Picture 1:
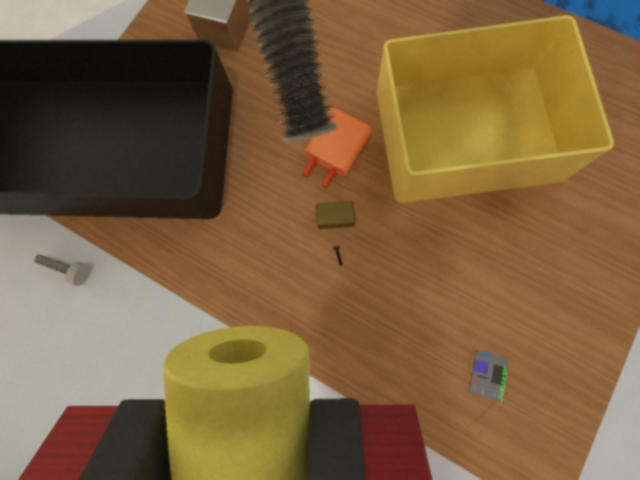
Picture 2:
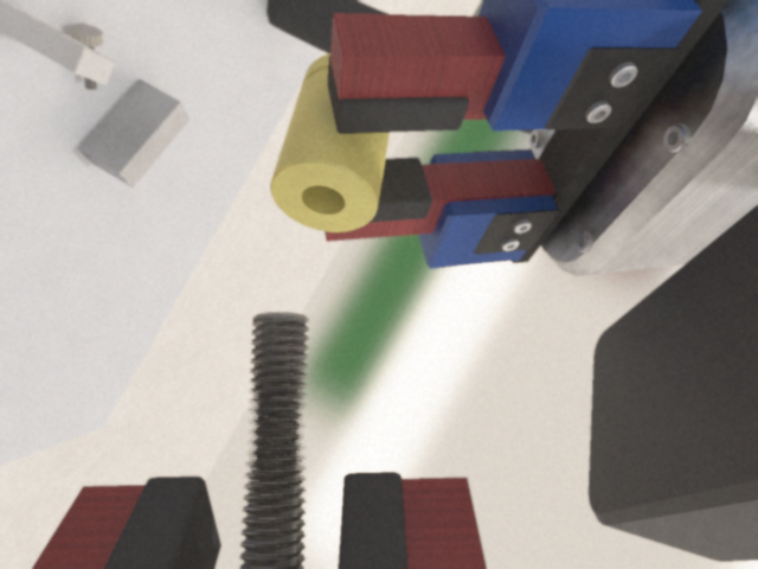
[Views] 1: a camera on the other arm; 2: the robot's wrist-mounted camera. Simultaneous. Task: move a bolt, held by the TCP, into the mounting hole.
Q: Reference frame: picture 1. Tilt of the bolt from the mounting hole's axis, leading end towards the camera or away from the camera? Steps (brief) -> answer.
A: If it were straight, the bolt would be seen about 95° from end-on
It's seen about 85° from end-on
Its rear end leans 95 - 85 = 10° towards the camera, so its leading end points away from the camera
Answer: Away
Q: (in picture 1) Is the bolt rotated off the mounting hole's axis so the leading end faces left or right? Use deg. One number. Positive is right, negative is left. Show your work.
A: Leading end at (310, 135)
10 mm back along its center line: (291, 57)
If it were straight, that would be at (309, 58)
The difference has a component of 18.7 px left
At about 7.68 px/mm, that's 18.7 / 7.68 = 2.4 mm
Its rear end leans asin(2.4 / 10) = 14° that way, so its leading end points right
Answer: 14
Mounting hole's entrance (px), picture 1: (237, 350)
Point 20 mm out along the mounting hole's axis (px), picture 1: (231, 212)
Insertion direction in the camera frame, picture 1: [0.02, 0.99, 0.14]
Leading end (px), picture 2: (281, 317)
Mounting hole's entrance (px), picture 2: (323, 200)
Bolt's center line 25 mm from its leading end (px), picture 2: (274, 516)
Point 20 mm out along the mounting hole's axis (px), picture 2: (301, 292)
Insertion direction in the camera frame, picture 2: [0.13, -0.85, 0.52]
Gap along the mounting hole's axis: 30.2 mm
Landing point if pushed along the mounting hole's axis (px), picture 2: (321, 158)
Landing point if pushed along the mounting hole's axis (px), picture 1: (314, 347)
